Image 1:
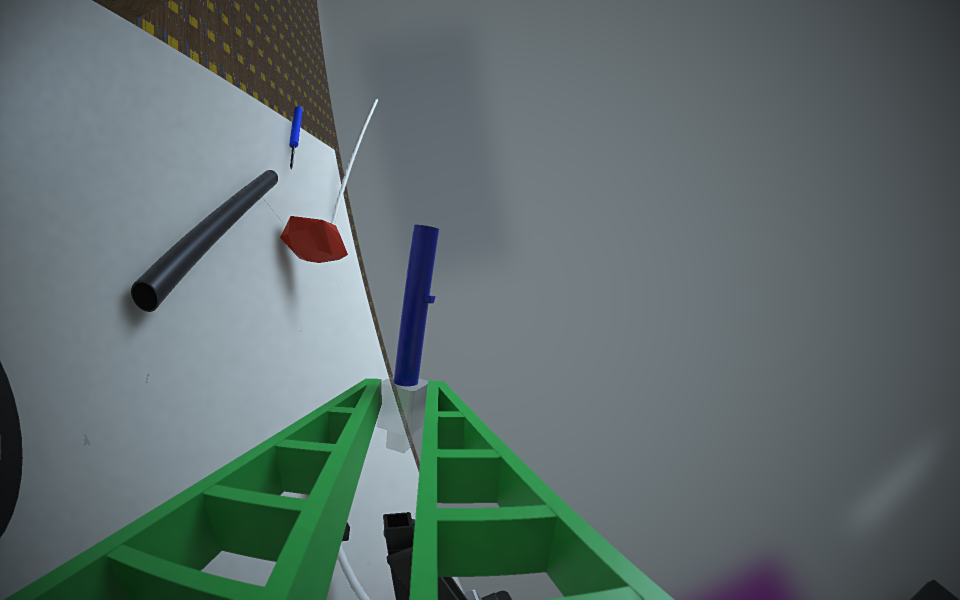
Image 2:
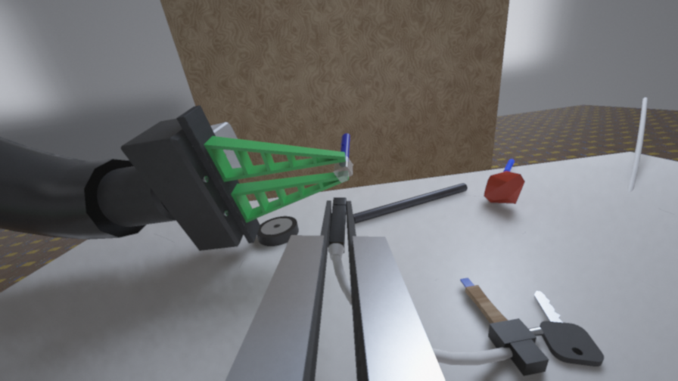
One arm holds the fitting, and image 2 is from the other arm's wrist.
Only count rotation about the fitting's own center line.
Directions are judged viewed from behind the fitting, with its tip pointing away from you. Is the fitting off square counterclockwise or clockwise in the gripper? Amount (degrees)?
clockwise, 21°
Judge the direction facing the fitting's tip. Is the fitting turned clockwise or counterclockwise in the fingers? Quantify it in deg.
counterclockwise, 21°
